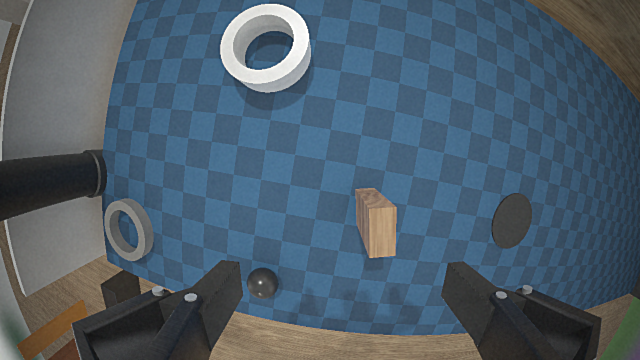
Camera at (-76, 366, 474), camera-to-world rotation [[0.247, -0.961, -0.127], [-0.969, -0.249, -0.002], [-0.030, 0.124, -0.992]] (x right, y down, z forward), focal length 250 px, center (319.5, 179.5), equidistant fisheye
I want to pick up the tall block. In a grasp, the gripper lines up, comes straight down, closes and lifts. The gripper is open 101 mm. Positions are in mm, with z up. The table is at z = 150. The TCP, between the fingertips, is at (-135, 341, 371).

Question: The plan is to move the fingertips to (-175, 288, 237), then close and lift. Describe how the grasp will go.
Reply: The fingers miss it, and close on air.
